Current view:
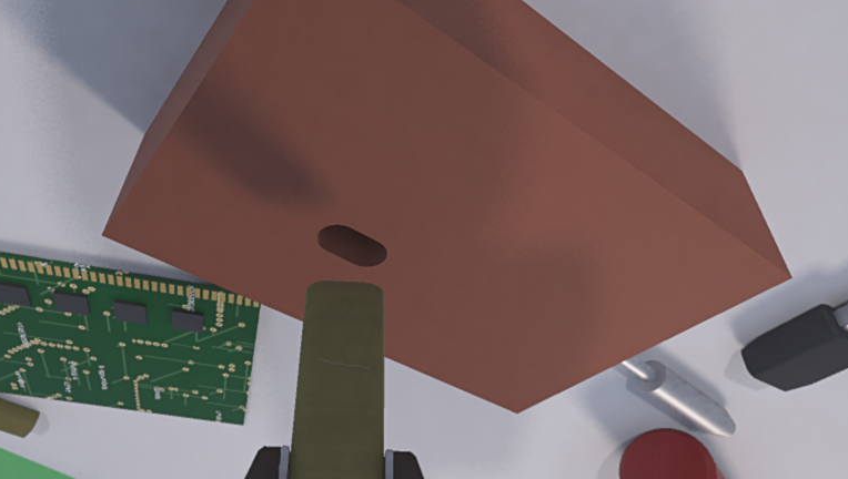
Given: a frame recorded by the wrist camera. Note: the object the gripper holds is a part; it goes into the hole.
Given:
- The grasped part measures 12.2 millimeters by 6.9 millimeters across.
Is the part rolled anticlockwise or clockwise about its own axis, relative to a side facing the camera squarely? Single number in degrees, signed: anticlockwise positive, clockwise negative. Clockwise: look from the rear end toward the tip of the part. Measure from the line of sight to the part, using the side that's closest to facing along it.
0

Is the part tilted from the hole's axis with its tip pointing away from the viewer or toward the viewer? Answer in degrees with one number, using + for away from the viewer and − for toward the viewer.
-1

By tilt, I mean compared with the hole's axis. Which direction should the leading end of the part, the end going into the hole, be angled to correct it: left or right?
right

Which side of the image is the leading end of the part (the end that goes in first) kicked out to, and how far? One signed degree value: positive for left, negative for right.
2°

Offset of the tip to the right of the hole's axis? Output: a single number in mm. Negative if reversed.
-0.4

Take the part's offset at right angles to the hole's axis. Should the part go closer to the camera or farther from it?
Closer

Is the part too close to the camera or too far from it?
Too far

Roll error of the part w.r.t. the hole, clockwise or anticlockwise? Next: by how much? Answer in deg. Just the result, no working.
anticlockwise, 32 degrees

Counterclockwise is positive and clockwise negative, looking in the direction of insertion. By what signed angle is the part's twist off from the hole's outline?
+32°
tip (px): (345, 294)
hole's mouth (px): (352, 246)
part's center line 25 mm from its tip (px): (337, 452)
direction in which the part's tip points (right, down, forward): [0.01, -0.75, 0.66]
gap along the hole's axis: 9.1 mm
